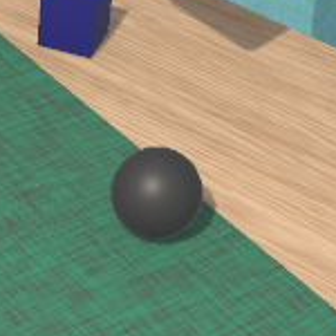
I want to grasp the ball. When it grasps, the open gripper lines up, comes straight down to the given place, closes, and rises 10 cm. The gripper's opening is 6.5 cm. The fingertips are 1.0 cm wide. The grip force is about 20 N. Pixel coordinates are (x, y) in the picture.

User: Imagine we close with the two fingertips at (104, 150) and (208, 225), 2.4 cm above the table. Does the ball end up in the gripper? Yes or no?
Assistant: Yes
